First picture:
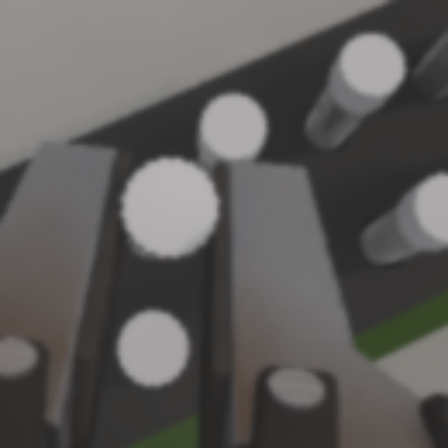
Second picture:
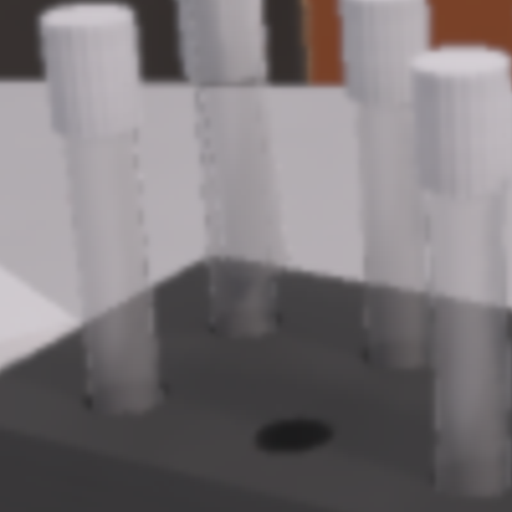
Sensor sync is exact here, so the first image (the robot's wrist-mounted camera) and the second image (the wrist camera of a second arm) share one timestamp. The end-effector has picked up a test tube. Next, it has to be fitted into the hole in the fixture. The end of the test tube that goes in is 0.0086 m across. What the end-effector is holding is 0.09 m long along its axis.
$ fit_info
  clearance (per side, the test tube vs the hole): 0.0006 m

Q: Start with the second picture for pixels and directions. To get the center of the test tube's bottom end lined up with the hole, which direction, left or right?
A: right
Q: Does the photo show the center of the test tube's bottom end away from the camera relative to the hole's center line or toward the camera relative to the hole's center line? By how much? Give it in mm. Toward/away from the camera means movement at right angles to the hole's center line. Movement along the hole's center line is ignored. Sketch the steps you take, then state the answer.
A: Tip at x=257, y=266, hole at x=292, y=433
Gap along the axis ≈ 12.0 mm
Pushed straight in, it lands at x=263, y=348
Its miss has a component of 86.7 px away from the camera
Scale that way ≈ 3.35 px/mm
Offset = 86.7 / 3.35 = 25.9 mm
Final answer: away, 25.9 mm
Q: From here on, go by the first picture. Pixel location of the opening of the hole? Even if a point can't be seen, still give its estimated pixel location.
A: x=271, y=295
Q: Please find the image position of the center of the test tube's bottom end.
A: x=150, y=235
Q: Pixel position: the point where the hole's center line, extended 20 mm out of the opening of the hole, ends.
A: x=282, y=288
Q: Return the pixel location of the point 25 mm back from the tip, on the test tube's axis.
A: x=154, y=230
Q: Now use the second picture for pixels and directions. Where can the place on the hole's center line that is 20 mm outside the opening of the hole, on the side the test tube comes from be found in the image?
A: x=281, y=282
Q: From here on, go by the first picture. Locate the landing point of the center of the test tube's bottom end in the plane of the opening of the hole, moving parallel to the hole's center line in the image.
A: x=150, y=242
